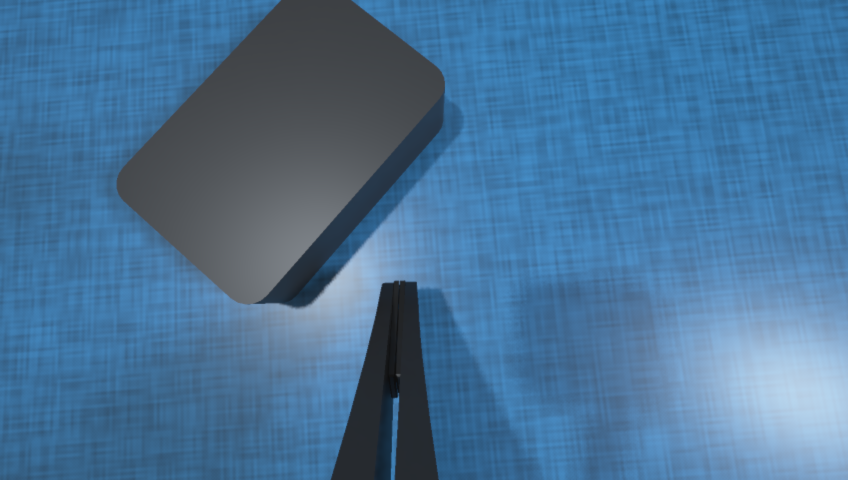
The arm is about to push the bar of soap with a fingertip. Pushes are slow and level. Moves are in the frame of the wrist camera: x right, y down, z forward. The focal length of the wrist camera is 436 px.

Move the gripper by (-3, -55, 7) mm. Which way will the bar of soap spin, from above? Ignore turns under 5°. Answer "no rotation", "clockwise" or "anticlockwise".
anticlockwise
